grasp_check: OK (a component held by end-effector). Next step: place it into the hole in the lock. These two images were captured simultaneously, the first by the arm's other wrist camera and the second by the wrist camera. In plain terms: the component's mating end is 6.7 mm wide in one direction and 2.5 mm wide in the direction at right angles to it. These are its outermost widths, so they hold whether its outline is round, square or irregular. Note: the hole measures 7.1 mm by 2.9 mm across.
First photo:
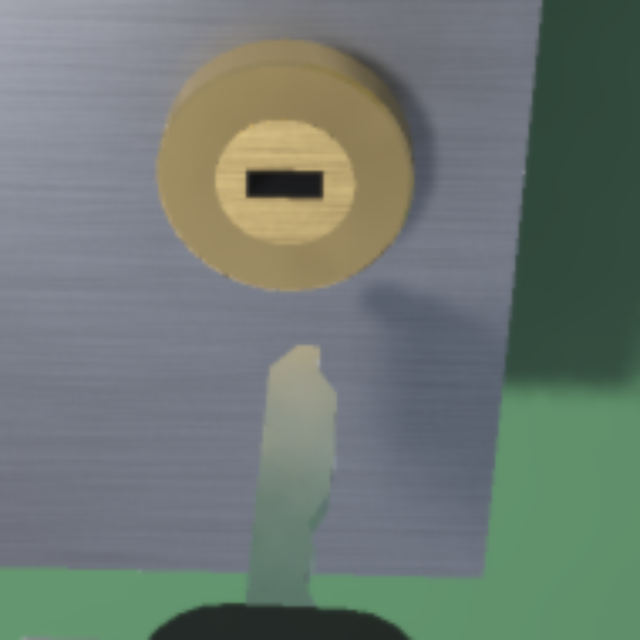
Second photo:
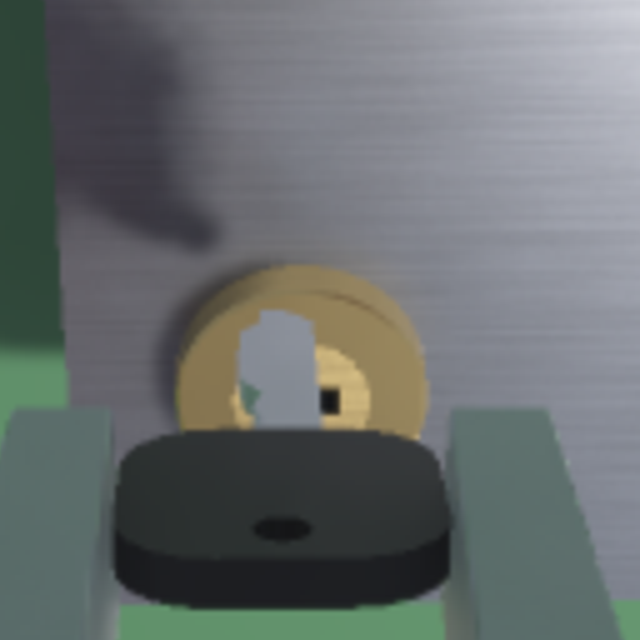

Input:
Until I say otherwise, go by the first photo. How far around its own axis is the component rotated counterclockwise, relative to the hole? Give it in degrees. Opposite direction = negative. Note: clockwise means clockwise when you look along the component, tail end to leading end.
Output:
-1

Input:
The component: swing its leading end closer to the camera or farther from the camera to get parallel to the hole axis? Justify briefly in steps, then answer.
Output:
If it were straight, the component would be seen about 34° from end-on
It's seen about 46° from end-on
Its tail end leans 46 - 34 = 12° farther from the camera, so its leading end points closer to the camera
Answer: Farther

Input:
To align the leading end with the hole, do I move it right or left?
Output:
Left

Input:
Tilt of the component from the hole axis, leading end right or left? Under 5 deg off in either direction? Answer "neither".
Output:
neither

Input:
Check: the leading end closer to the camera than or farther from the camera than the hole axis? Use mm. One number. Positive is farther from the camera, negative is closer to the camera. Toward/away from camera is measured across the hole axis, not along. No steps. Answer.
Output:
12.8

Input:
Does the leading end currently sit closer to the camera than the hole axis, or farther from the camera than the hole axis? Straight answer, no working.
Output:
Farther
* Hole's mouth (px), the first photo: [285, 183]
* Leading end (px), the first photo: [308, 355]
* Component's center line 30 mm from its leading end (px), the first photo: [286, 627]
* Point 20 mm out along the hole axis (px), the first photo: [272, 301]
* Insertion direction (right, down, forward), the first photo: [0.01, -0.62, 0.78]
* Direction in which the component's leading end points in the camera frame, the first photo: [0.03, -0.76, 0.65]
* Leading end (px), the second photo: [272, 324]
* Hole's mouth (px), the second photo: [301, 402]
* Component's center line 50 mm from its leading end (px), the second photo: [283, 572]
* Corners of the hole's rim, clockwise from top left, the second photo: [263, 388], [339, 388], [339, 415], [263, 415]
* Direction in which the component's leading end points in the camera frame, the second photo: [-0.02, -0.21, 0.98]
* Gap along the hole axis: 8.4 mm
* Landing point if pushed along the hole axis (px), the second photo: [273, 277]
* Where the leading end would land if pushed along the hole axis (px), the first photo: [311, 306]

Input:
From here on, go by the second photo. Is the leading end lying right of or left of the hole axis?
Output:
Left

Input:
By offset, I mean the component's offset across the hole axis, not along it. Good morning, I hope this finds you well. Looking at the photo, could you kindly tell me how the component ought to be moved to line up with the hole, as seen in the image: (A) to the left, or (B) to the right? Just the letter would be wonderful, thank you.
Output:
B
